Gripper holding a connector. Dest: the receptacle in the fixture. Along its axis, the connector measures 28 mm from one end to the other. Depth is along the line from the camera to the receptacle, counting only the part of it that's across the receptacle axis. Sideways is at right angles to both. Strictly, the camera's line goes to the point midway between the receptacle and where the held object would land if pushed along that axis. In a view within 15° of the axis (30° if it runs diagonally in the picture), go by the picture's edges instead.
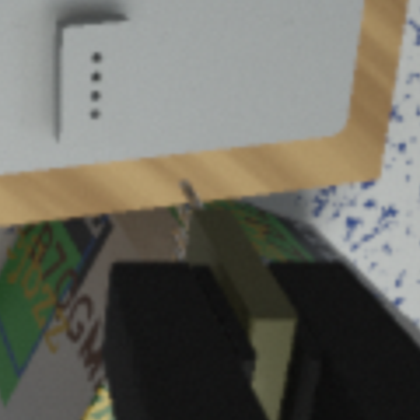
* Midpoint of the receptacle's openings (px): (96, 86)
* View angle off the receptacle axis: 32°
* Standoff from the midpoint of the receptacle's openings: 40 mm
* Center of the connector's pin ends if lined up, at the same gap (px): (203, 213)
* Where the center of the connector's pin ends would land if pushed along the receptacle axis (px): (77, 91)
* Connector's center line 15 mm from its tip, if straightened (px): (237, 292)

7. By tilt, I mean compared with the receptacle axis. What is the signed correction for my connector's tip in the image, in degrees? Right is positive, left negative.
-6°

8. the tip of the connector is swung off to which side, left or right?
right

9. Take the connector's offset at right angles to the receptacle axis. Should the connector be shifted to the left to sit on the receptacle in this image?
No

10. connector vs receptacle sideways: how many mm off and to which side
3 mm, left
